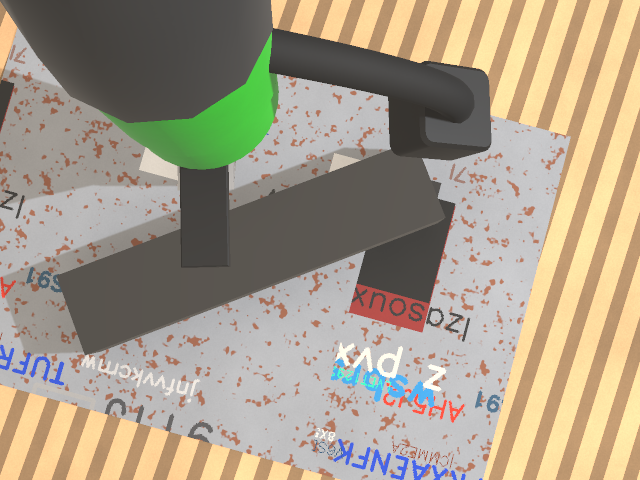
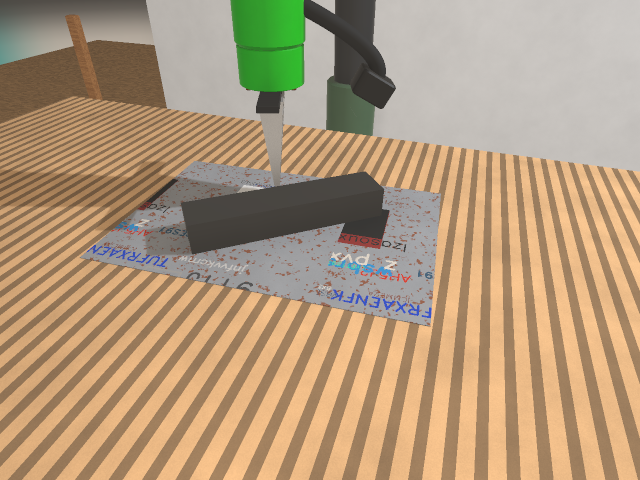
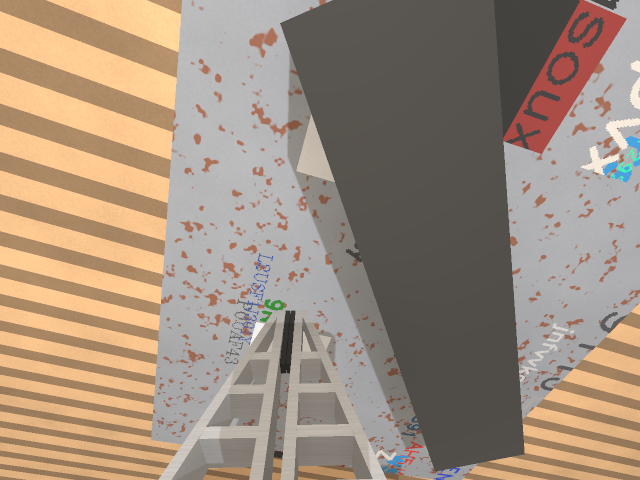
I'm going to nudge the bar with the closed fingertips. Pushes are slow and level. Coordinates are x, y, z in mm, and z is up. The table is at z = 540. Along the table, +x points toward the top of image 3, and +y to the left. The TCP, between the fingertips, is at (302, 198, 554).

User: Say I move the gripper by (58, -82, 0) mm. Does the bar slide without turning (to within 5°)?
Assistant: No
